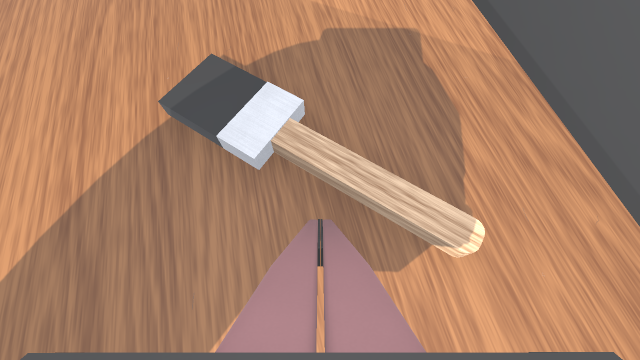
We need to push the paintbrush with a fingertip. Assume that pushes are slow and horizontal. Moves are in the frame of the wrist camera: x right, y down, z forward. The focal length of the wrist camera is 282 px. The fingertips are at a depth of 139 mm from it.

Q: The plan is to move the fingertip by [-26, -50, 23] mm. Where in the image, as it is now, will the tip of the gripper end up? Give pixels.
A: [275, 132]

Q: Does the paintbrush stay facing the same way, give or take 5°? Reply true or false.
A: true

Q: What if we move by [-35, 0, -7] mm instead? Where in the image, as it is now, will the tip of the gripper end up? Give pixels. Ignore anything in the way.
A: [245, 229]

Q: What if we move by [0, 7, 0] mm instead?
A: [319, 241]
